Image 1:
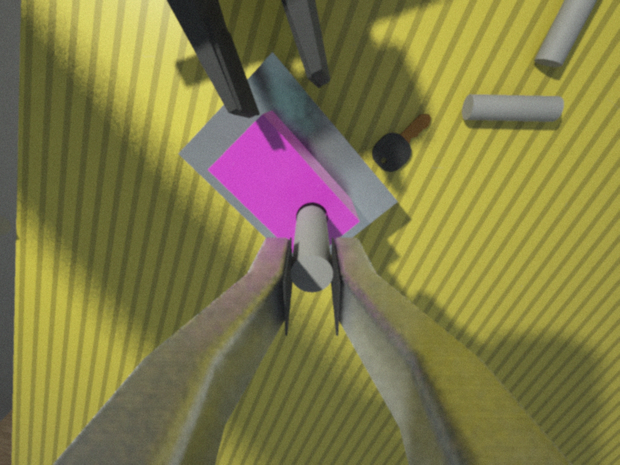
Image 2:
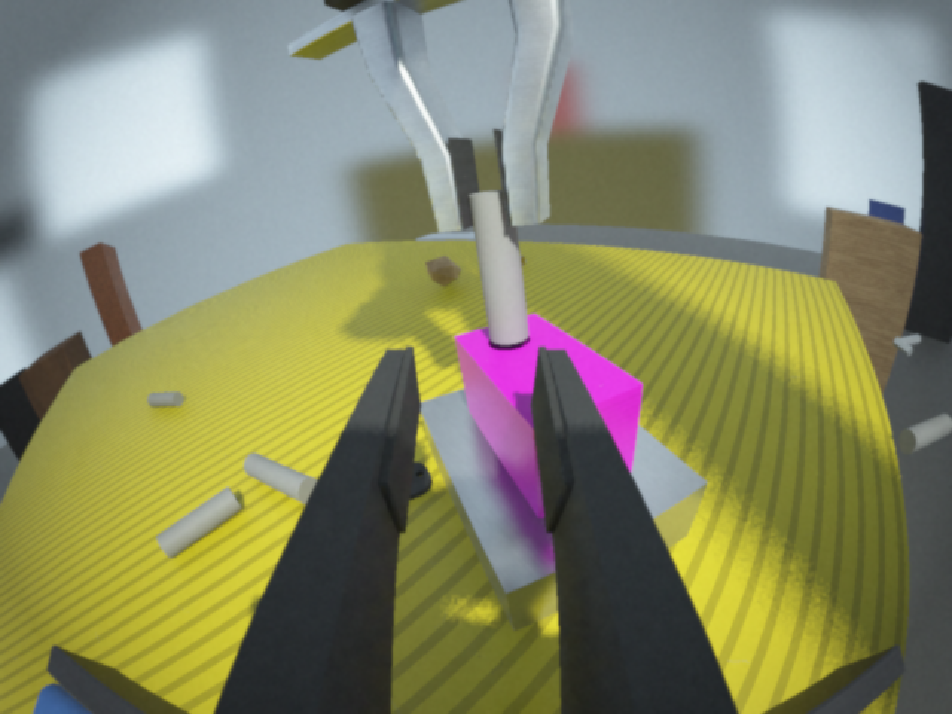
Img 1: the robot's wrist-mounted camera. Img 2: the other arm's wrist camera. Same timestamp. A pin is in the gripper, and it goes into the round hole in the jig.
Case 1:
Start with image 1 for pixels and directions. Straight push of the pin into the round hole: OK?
Yes. It's lined up and straight, so push it straight in.
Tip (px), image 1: [311, 219]
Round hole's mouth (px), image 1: [312, 217]
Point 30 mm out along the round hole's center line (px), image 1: [312, 244]
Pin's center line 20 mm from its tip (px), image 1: [311, 237]
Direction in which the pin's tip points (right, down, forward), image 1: [0.02, -0.38, 0.92]
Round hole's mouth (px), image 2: [508, 340]
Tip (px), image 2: [509, 335]
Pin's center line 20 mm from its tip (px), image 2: [502, 281]
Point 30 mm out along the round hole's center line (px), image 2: [498, 257]
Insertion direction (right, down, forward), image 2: [0.15, 0.88, 0.46]
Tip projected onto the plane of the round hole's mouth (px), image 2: [509, 340]
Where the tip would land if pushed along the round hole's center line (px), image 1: [311, 218]
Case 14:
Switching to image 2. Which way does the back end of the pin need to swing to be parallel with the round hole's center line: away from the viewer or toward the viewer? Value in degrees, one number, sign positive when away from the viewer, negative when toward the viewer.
-0.1
